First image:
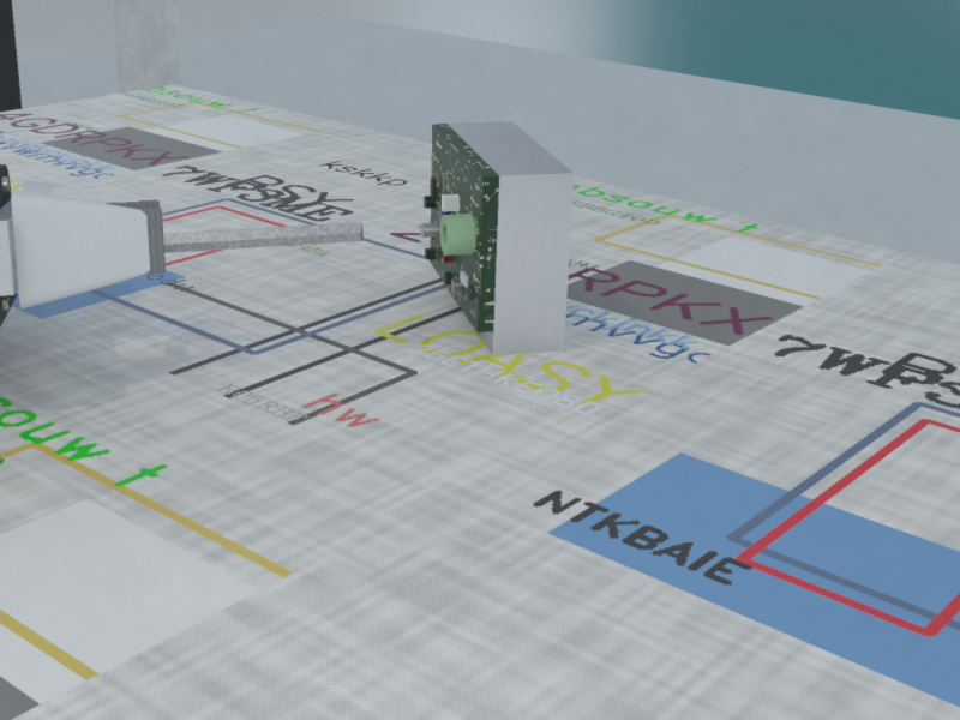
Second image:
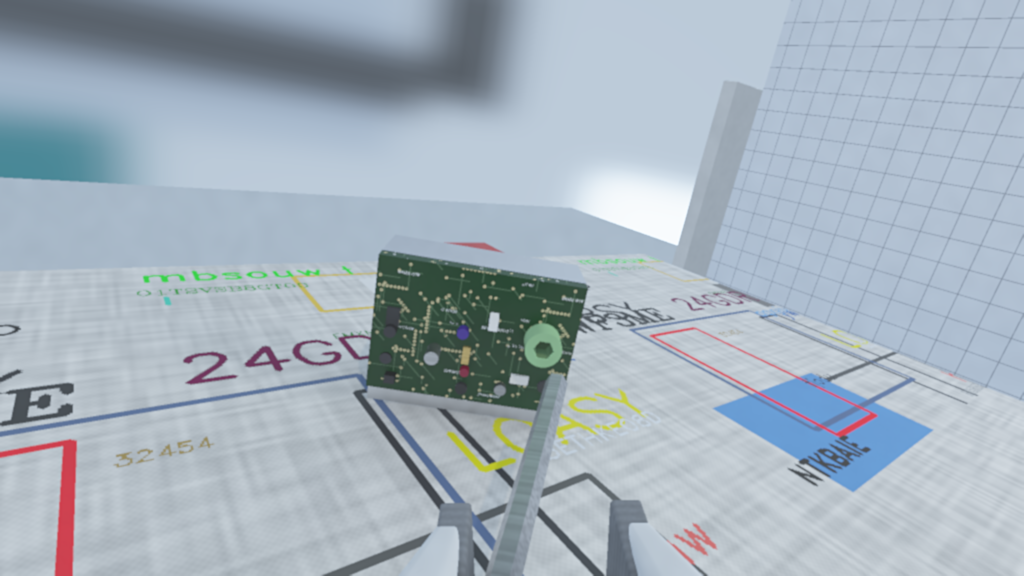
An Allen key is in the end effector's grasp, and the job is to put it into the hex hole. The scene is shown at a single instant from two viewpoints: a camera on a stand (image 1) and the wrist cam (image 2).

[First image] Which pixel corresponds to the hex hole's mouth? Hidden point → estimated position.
(444, 235)
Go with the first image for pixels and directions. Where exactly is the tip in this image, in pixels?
(362, 231)
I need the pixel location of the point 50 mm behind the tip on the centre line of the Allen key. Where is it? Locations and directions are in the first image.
(212, 240)
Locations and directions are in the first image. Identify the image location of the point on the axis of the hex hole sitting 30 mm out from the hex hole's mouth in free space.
(356, 238)
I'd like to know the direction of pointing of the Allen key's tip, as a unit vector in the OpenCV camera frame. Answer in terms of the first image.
[1.00, -0.06, 0.00]
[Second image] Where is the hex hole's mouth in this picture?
(543, 350)
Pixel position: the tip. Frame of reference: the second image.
(556, 381)
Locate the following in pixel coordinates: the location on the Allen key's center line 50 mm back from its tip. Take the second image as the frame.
(525, 495)
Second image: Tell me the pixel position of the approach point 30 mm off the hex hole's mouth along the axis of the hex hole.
(550, 391)
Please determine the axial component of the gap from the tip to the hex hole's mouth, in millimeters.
28 mm
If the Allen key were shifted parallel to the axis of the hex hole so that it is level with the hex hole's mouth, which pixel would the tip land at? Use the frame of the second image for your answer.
(549, 344)
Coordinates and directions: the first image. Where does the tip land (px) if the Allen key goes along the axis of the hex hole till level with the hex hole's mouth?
(445, 228)
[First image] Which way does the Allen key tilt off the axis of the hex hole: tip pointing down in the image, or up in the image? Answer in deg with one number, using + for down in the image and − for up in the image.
-1
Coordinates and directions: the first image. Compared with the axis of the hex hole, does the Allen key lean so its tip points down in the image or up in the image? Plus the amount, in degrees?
up, 1°
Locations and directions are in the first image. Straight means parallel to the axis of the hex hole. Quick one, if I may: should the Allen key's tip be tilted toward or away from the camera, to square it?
Away
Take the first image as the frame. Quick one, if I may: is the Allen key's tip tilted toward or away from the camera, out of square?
Toward
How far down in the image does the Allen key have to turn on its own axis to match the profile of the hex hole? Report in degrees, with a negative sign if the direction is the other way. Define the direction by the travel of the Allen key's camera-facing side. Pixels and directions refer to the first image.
+11
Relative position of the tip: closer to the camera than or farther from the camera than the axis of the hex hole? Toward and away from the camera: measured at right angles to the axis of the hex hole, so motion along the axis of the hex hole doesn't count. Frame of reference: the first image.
closer
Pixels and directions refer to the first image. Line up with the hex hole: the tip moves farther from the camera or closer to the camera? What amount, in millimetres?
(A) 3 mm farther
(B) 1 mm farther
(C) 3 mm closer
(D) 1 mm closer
A
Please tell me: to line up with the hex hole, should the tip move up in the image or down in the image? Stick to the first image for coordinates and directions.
down
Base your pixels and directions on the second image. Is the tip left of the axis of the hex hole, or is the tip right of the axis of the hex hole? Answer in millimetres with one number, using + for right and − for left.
+3
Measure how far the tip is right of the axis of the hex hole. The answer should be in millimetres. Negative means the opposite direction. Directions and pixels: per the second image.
+3
